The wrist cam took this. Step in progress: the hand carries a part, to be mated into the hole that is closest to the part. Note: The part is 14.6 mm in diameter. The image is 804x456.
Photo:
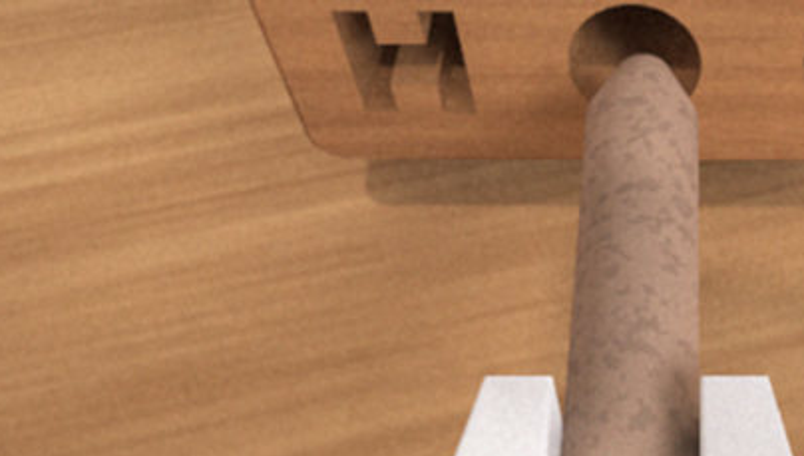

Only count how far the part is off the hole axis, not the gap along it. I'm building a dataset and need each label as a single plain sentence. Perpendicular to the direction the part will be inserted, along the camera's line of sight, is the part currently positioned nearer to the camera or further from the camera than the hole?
It is positioned further from the camera.

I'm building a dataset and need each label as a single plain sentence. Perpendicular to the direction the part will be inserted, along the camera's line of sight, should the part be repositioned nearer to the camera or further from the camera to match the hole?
It should be repositioned nearer to the camera.

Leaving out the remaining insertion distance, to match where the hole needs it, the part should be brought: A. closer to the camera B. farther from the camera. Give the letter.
A

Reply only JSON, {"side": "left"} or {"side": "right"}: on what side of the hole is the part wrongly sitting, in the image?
{"side": "right"}

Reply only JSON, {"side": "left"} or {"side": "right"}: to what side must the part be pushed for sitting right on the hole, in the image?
{"side": "left"}
